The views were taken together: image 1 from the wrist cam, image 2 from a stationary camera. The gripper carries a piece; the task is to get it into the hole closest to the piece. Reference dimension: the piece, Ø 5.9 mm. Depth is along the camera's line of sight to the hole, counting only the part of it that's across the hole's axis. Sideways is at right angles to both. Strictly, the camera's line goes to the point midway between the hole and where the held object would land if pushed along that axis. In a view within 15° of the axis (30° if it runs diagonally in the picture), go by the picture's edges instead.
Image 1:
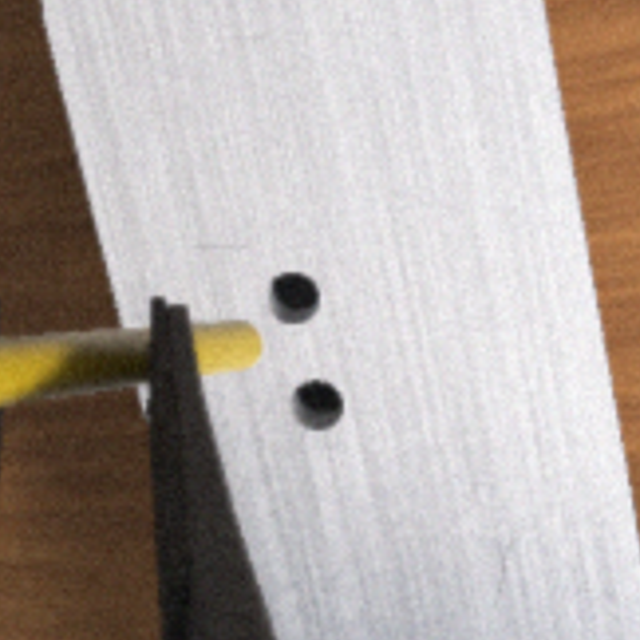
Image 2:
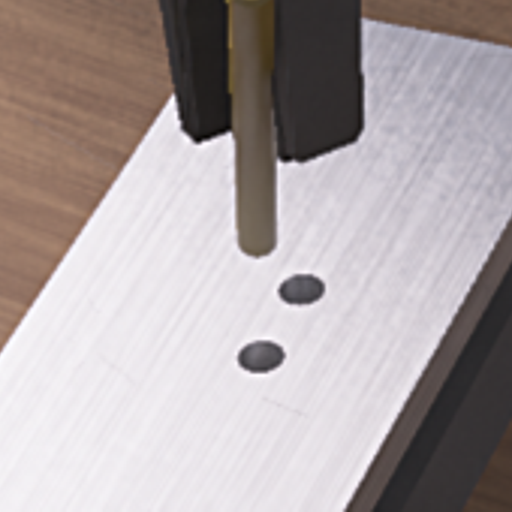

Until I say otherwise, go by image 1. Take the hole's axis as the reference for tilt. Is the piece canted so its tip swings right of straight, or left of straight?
Right
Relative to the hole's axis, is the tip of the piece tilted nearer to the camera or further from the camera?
further
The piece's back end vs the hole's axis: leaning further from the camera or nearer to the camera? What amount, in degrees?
nearer, 4.6°
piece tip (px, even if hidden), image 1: (241, 344)
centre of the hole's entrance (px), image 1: (292, 298)
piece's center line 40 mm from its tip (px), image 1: (64, 364)
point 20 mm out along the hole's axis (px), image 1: (274, 340)
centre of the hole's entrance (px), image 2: (261, 356)
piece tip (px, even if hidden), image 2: (257, 242)
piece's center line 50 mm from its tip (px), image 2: (252, 58)
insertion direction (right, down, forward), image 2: [0.20, 0.84, 0.50]
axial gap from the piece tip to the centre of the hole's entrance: 23.6 mm
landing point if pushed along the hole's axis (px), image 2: (278, 366)
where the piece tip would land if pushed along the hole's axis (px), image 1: (266, 294)
